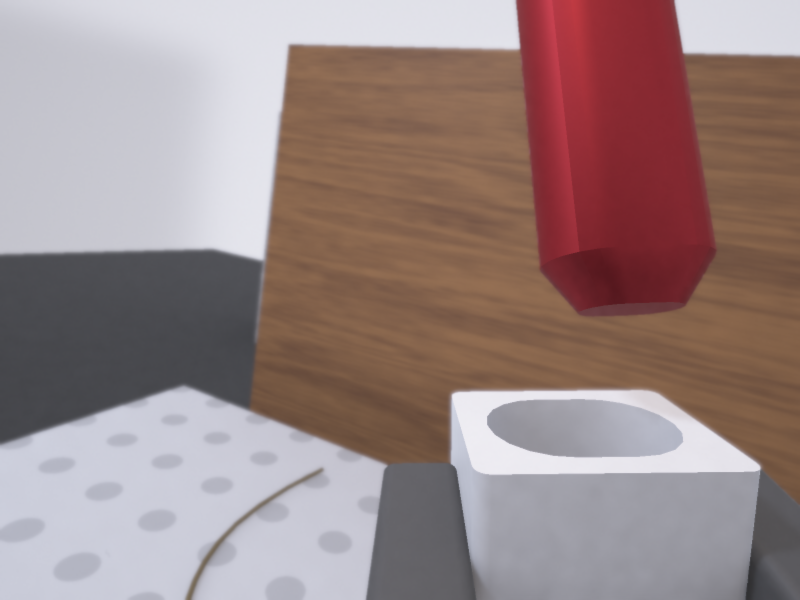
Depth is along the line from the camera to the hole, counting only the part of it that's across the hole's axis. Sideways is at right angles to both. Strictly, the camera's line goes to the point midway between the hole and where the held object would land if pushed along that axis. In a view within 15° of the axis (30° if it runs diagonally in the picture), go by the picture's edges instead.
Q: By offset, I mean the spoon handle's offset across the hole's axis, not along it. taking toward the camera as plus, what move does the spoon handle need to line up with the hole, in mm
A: +3.7 mm

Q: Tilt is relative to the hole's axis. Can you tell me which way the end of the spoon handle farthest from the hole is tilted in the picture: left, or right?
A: Left

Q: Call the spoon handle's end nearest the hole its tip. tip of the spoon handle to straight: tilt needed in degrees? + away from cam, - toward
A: +20°

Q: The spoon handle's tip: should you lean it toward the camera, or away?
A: away

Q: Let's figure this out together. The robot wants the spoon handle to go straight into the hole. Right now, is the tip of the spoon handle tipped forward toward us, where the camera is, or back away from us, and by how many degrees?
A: Forward toward us, 20 degrees.

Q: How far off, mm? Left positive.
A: -3.2 mm

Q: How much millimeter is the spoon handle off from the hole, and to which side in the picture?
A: 3.2 mm to the right

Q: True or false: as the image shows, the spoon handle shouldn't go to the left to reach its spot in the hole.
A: False
